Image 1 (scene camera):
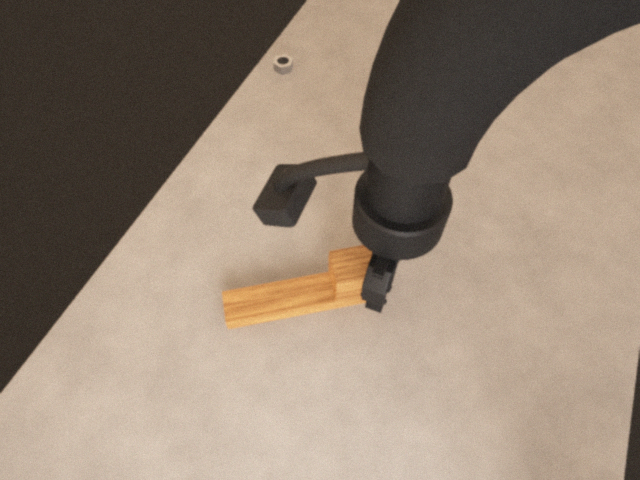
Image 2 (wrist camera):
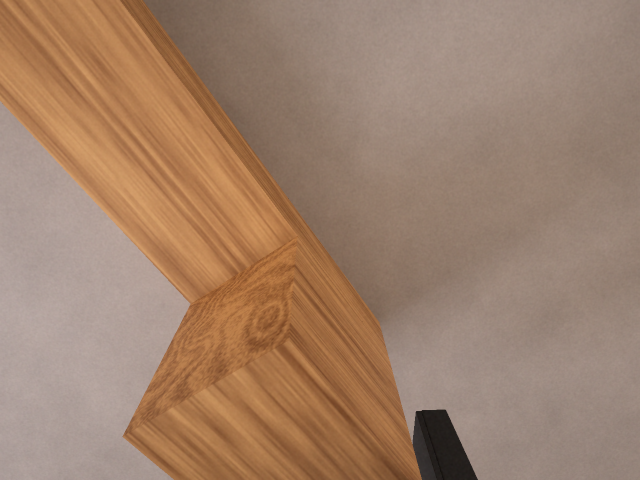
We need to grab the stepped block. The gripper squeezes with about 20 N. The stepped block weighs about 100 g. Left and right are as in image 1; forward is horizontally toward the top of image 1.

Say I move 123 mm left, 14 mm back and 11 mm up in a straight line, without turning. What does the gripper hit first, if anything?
The stepped block
